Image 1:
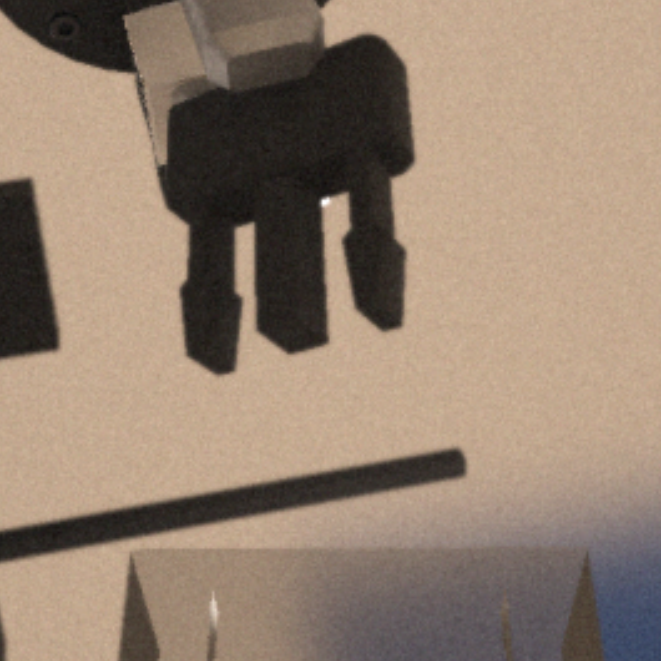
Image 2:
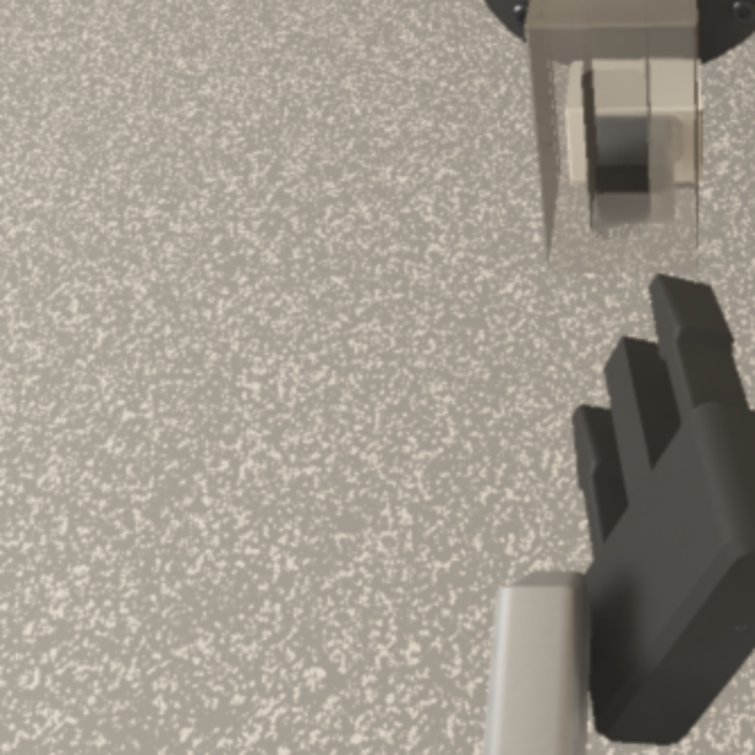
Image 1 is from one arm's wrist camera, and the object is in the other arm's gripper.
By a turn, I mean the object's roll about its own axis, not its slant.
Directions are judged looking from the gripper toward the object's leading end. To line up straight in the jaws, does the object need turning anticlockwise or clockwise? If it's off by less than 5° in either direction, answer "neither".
anticlockwise
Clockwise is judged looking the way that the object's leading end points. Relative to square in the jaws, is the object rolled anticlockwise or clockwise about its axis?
clockwise
